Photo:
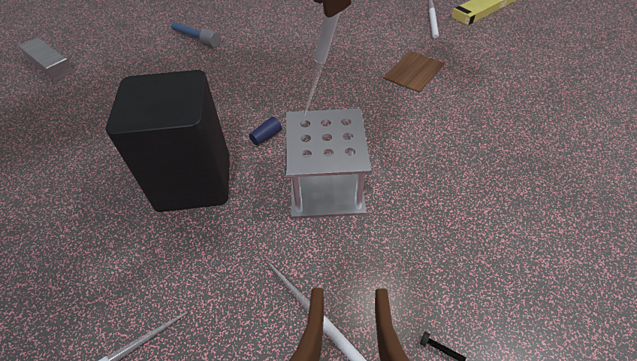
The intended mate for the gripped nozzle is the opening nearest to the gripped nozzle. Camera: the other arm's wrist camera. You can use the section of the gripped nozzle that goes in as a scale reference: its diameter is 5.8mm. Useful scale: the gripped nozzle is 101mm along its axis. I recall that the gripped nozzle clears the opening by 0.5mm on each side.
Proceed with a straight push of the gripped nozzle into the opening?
No. Tilt the gripped nozzle's top 12.4° left and 10.1° farther from the camera, pivoting on its tip. Then push it straight in.
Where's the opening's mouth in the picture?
(305, 138)
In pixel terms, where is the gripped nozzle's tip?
(304, 114)
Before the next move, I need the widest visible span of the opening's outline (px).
10
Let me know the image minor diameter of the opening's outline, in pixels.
7
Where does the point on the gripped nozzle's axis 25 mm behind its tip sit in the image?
(312, 86)
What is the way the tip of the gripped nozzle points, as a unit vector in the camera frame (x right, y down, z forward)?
[-0.20, 0.49, 0.85]
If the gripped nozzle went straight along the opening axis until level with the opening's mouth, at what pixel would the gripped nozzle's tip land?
(306, 138)
